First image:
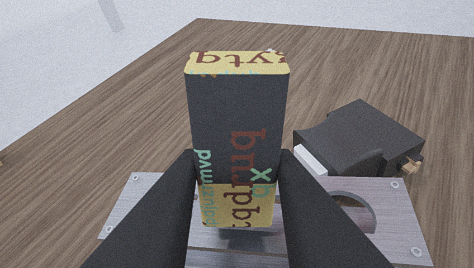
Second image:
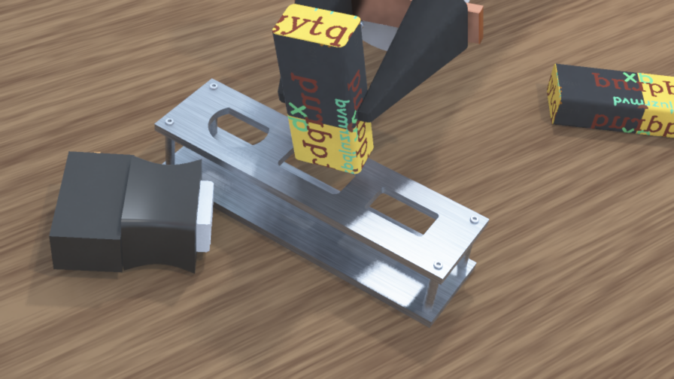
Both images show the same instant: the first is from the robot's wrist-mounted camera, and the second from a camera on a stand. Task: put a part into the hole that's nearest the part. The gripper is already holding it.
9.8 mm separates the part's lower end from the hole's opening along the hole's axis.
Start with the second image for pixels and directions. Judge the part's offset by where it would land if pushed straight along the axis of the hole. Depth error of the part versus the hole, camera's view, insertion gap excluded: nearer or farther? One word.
farther

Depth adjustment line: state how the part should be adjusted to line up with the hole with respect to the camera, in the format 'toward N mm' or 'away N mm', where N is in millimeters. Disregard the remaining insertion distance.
toward 2.3 mm

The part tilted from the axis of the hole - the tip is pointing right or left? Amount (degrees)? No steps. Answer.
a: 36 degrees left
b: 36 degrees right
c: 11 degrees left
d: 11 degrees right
d

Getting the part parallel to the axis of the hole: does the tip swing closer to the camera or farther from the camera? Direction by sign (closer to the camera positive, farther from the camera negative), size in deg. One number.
4

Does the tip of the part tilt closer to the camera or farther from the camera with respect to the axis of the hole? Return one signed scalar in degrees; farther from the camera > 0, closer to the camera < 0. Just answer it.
4

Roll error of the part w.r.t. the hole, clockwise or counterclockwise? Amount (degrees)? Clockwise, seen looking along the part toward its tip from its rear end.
counterclockwise, 9 degrees

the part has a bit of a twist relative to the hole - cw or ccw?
ccw
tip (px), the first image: (237, 210)
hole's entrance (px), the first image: (250, 211)
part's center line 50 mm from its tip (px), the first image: (237, 132)
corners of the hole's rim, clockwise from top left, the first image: (222, 192), (283, 195), (282, 232), (215, 228)
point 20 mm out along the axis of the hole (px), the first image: (245, 190)
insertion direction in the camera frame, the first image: [0.16, 0.72, 0.68]
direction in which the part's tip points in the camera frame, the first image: [0.00, 0.82, 0.58]
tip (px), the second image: (334, 152)
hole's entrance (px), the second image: (317, 167)
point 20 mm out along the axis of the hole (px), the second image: (321, 137)
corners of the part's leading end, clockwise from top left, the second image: (311, 129), (375, 145), (358, 175), (293, 158)
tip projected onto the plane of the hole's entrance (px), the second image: (332, 166)
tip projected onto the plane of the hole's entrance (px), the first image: (239, 219)
